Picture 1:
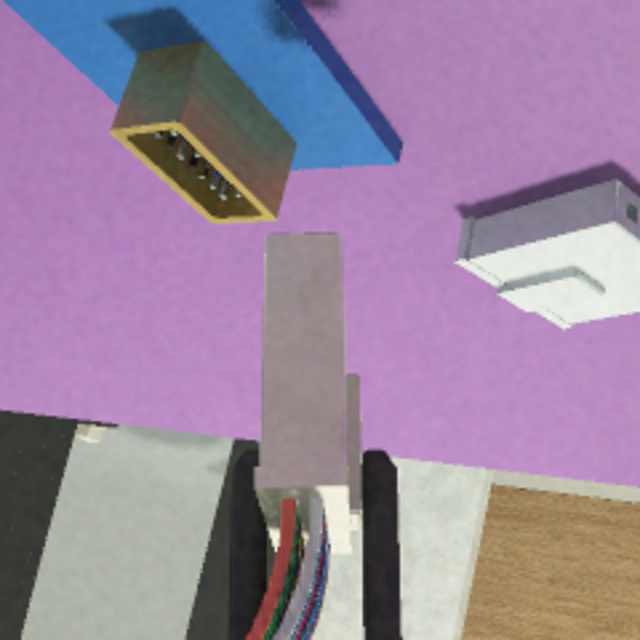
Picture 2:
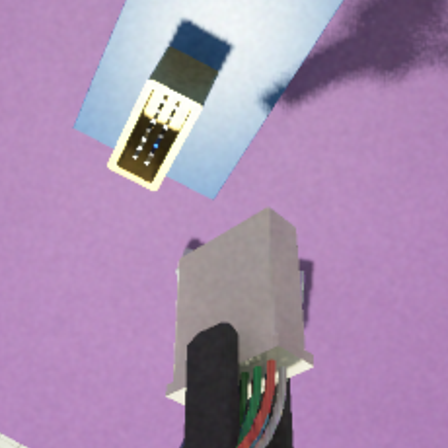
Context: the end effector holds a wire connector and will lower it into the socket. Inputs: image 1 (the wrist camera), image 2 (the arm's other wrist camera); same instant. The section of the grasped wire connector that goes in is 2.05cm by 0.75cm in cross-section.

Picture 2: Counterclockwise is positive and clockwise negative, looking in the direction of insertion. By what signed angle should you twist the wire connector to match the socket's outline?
+24°
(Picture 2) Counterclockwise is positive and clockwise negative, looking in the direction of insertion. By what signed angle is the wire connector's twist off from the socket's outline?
-24°
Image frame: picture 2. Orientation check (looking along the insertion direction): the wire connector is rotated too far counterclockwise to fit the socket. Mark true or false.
False
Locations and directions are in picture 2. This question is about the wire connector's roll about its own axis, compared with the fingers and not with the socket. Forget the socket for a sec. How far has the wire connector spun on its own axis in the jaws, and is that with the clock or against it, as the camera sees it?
3 degrees against the clock
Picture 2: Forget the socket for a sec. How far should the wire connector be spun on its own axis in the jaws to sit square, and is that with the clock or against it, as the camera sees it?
3 degrees with the clock
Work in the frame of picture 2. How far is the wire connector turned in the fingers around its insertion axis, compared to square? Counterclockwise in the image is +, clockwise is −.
3°
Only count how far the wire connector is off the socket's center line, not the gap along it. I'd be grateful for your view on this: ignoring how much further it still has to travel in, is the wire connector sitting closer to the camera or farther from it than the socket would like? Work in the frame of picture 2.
farther
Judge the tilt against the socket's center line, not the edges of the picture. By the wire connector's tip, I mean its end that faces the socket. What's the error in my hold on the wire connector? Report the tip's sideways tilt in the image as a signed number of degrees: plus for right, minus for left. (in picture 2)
-14°
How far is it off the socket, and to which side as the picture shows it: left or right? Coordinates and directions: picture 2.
21 mm to the right
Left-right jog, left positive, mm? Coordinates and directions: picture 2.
21 mm
